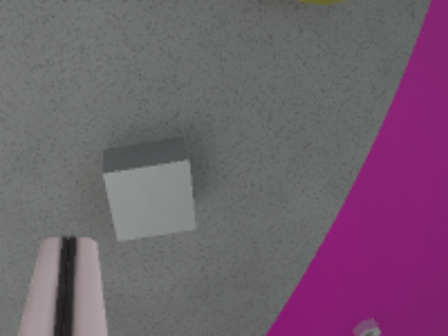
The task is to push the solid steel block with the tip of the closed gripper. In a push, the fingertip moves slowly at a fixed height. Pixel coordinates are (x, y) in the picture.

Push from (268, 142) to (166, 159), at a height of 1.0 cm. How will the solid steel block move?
It slides, and turns counterclockwise by about 25° (seen from above).
